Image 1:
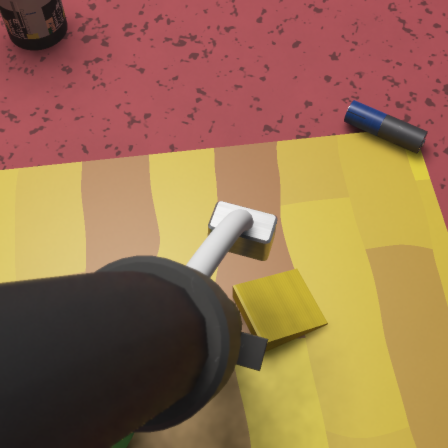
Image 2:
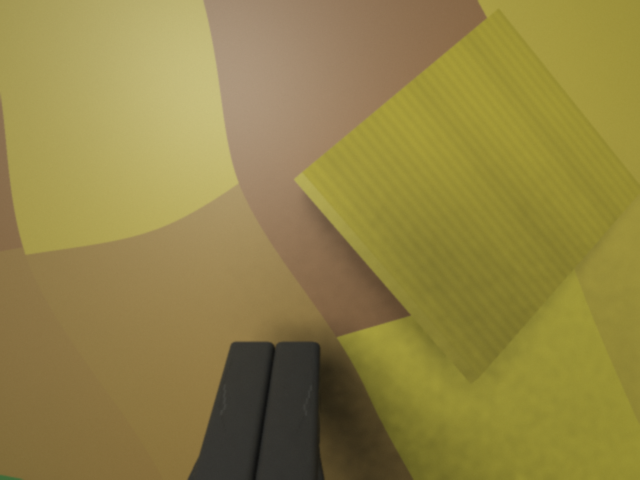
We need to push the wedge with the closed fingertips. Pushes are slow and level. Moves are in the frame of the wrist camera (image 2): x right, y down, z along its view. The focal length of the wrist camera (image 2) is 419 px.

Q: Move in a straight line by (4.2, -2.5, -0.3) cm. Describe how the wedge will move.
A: It slides, and turns counterclockwise by about 35° (seen from above).
